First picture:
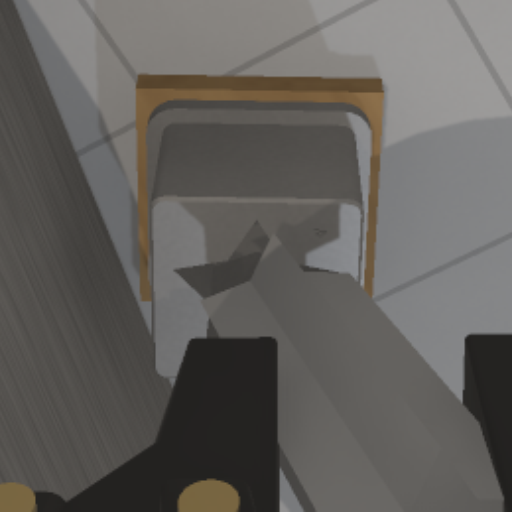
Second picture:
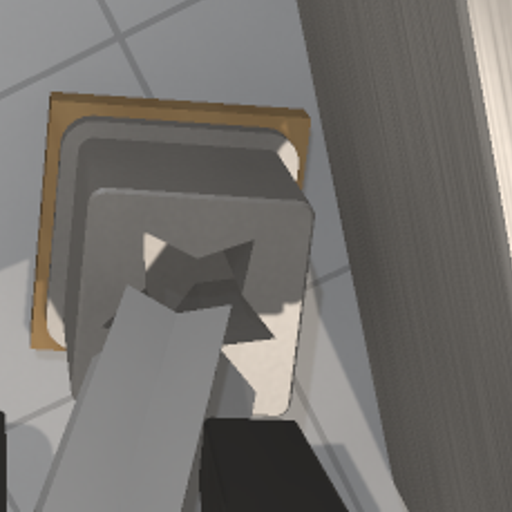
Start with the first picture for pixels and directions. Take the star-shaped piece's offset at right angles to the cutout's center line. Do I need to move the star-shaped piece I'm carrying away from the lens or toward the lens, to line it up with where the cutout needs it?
I need to move it away from the lens.

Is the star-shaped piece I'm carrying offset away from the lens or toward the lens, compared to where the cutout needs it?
It's offset toward the lens.

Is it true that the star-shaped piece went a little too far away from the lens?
No

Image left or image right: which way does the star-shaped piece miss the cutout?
Image right

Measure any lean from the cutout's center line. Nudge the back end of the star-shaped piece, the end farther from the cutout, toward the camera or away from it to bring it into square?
Away from it

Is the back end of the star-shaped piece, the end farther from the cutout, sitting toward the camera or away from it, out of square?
Toward the camera

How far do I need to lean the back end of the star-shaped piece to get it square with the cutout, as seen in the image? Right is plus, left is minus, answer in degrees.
-17°

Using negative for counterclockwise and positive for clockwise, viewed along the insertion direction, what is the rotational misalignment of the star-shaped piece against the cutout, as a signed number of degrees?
-2°

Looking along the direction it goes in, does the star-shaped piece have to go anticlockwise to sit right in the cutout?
No
